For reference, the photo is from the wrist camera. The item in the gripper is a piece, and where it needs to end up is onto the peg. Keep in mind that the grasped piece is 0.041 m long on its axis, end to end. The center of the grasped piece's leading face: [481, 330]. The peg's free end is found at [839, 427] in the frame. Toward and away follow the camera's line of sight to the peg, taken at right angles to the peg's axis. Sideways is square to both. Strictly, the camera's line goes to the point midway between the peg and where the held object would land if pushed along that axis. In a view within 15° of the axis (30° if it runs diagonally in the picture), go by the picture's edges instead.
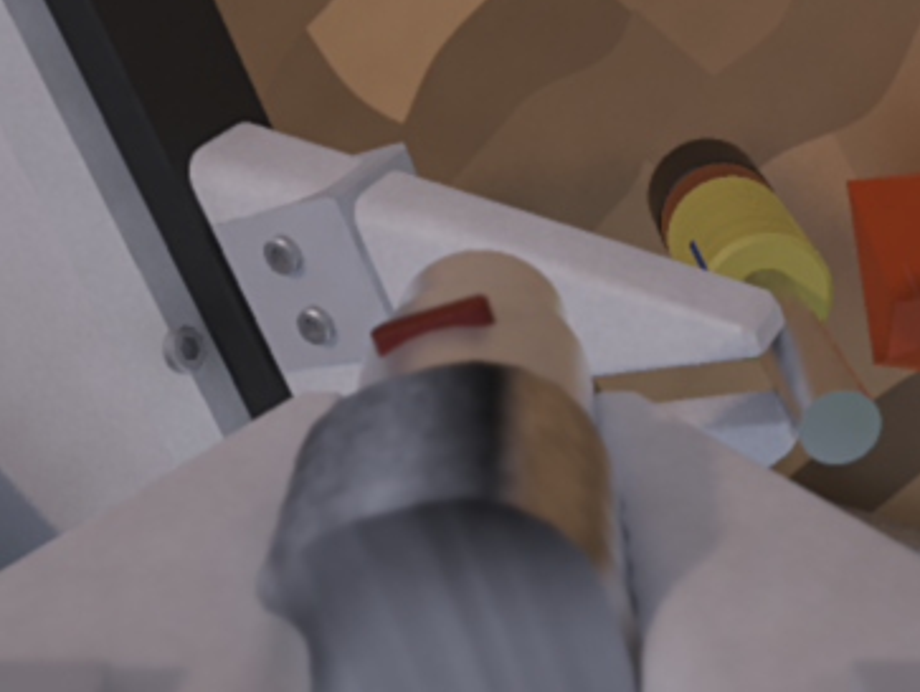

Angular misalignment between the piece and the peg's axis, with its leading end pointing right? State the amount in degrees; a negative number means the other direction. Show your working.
Leading end at [481, 330]
30 mm back along its center line: [461, 548]
If it were straight, that would be at [492, 536]
The difference has a component of 33.9 px left
At about 18.52 px/mm, that's 33.9 / 18.52 = 1.8 mm
Its tail end leans asin(1.8 / 30) = 3° that way, so its leading end points right
Answer: 3
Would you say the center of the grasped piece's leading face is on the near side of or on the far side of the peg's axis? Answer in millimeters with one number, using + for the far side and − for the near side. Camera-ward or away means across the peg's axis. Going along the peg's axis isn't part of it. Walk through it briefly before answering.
Leading end at [481, 330], peg at [839, 427]
Gap along the axis ≈ 9.5 mm
Pushed straight on, it lands at [478, 285]
Its miss has a component of 252.0 px to the near side
Scale that way ≈ 11.45 px/mm
Offset = 252.0 / 11.45 = 22.0 mm
Answer: -22.0
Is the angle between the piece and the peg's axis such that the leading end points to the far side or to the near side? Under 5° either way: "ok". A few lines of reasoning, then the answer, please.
Leading end at [481, 330]
30 mm back along its center line: [461, 548]
If it were straight, that would be at [492, 536]
The difference has a component of 2.5 px to the far side
At about 16.67 px/mm, that's 2.5 / 16.67 = 0.1 mm
Its tail end leans asin(0.1 / 30) = 0° that way
Answer: ok
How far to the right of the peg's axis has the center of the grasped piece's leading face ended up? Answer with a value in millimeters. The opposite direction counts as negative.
-23.2
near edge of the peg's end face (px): [828, 392]
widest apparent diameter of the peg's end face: 84 px
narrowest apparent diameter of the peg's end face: 72 px
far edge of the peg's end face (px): [850, 461]
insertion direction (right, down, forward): [0.00, -0.39, 0.92]
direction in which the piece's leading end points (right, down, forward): [0.05, -0.41, 0.91]
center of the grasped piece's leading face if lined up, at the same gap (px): [870, 480]
